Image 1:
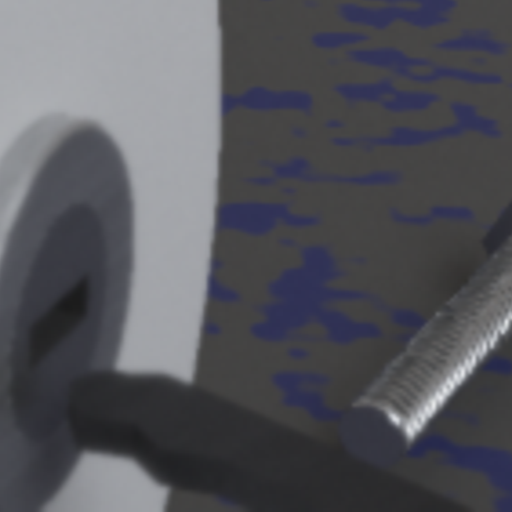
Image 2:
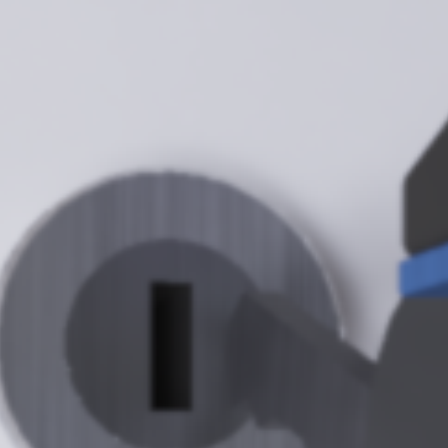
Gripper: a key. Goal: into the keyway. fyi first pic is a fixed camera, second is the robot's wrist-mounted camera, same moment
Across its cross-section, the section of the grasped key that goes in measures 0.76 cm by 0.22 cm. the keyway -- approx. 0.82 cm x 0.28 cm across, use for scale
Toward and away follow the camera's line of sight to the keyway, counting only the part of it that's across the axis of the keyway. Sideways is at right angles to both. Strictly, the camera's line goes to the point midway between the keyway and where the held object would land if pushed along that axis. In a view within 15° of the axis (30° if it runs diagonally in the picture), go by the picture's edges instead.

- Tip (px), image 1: (82, 393)
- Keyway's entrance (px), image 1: (58, 321)
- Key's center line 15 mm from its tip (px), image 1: (284, 487)
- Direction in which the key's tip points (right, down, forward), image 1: [-0.70, -0.21, 0.68]
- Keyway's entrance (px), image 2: (171, 346)
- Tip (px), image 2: (243, 342)
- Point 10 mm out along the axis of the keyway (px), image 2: (211, 326)
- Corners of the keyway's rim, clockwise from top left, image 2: (149, 281), (192, 282), (193, 411), (149, 411)
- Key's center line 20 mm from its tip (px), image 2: (338, 424)
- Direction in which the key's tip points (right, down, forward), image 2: [-0.17, -0.32, 0.93]
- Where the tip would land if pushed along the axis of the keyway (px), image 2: (236, 344)
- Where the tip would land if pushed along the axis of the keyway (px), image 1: (57, 388)
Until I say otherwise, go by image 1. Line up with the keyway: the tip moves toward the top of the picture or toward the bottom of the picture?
Up
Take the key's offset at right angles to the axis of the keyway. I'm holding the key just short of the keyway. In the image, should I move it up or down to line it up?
up
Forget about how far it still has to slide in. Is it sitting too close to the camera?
No
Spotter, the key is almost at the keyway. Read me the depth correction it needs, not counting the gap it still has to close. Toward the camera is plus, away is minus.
+2.2 mm
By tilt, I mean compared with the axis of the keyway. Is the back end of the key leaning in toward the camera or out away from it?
toward
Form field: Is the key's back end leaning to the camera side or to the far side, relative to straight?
The back end leans 17° to the camera side.
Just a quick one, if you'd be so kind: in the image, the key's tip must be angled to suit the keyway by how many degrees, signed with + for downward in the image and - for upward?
+9°
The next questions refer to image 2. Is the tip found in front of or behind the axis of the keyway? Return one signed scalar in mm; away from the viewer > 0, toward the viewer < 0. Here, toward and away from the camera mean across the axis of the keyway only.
3.9
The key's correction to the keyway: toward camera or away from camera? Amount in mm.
Toward camera, 3.9 mm.
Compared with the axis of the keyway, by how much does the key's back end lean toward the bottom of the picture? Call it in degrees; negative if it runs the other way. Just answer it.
18
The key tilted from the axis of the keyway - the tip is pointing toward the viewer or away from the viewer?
Away
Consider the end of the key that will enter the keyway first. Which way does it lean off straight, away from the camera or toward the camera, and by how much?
Away from the camera, 9°
